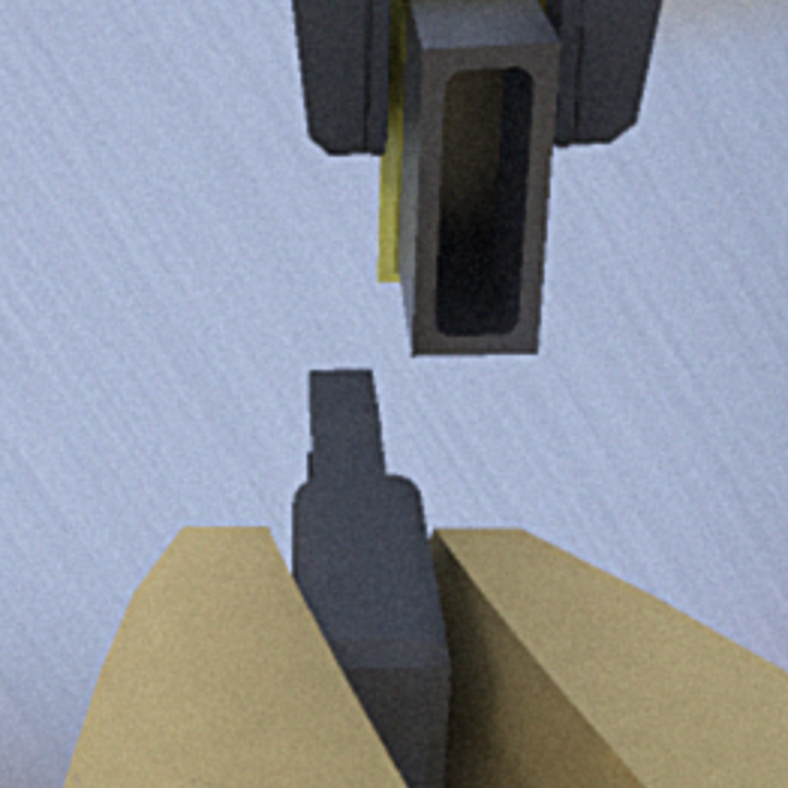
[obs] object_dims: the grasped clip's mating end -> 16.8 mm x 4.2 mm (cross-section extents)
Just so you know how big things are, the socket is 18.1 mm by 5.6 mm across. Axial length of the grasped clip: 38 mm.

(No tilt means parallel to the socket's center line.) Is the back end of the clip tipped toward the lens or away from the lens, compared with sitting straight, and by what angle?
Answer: Away from the lens, 5°
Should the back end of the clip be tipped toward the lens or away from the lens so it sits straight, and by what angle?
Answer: Toward the lens, 5°
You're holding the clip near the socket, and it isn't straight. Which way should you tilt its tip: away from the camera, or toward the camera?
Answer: away
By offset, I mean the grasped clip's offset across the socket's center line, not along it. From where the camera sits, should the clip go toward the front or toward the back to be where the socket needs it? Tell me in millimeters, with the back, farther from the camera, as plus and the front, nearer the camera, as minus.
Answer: -14.3 mm
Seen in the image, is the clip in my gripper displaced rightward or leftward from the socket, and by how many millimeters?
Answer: Leftward, 11.7 mm
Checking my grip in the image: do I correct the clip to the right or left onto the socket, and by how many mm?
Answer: Right, 11.7 mm
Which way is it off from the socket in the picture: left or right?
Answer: Left
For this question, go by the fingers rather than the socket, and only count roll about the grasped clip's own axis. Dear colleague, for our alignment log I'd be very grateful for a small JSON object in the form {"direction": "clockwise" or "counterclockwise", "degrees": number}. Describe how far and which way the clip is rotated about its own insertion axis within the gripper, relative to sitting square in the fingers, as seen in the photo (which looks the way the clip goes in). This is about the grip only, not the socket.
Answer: {"direction": "counterclockwise", "degrees": 5}
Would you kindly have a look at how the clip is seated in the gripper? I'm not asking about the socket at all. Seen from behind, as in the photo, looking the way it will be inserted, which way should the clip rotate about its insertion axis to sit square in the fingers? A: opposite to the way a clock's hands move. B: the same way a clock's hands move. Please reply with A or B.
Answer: B
